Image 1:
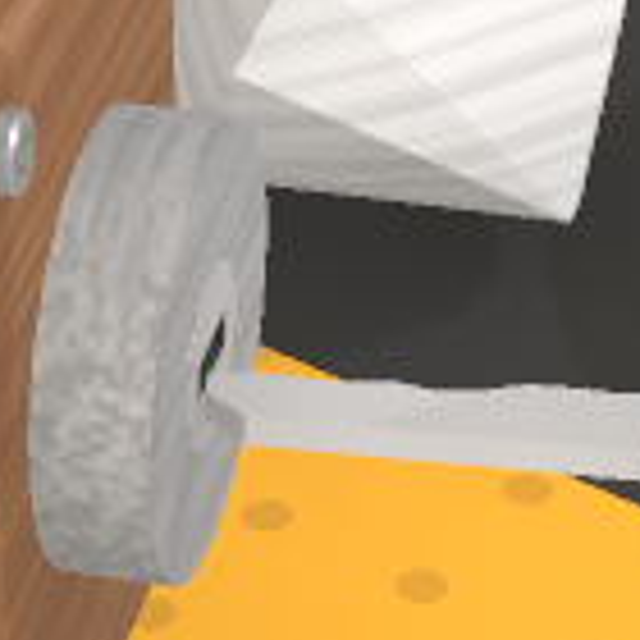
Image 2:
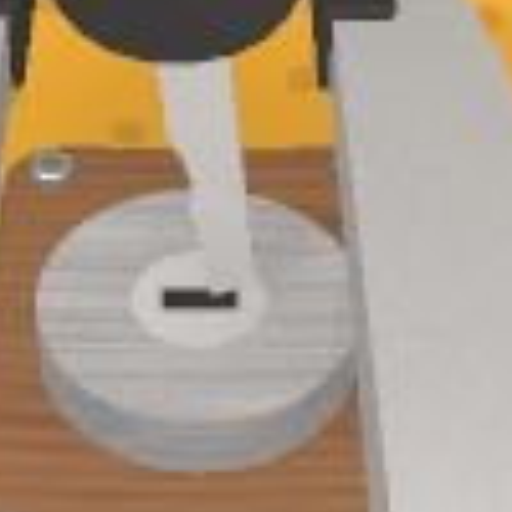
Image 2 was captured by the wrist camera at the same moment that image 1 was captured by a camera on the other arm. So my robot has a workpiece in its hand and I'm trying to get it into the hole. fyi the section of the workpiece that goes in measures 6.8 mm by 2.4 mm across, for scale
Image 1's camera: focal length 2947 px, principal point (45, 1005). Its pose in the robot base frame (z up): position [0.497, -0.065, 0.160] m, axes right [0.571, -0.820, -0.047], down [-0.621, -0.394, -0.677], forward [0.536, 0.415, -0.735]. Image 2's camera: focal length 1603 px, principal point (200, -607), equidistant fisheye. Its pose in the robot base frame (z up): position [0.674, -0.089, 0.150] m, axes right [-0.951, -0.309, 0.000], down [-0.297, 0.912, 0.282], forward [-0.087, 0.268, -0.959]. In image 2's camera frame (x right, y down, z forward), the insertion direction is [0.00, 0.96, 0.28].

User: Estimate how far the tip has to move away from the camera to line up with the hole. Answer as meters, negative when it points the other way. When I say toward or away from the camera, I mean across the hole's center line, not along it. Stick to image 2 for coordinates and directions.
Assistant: -0.0017
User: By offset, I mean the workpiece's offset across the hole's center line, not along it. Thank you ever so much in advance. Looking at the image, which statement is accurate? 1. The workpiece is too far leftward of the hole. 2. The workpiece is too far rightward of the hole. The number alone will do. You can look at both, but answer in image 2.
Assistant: 2
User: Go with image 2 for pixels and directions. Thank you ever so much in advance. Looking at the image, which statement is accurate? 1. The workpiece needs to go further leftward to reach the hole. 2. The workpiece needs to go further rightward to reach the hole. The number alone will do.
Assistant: 1
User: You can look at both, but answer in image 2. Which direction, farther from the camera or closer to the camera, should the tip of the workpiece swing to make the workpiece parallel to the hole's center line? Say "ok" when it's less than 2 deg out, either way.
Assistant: ok
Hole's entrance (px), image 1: (211, 356)
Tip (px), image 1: (207, 395)
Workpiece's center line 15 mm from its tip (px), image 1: (430, 415)
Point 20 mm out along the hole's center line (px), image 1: (506, 396)
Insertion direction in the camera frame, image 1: [-0.96, -0.18, 0.23]
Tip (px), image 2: (221, 284)
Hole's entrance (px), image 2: (199, 298)
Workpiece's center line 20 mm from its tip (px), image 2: (200, 138)
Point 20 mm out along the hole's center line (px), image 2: (198, 153)
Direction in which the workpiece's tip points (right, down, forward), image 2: [0.10, 0.96, 0.27]
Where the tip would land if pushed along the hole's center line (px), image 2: (221, 286)
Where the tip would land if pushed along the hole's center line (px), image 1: (203, 395)
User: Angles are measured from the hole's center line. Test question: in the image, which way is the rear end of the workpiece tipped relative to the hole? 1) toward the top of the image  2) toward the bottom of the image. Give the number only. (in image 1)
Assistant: 1
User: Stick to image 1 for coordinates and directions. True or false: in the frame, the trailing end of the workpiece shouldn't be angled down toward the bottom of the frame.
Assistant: False
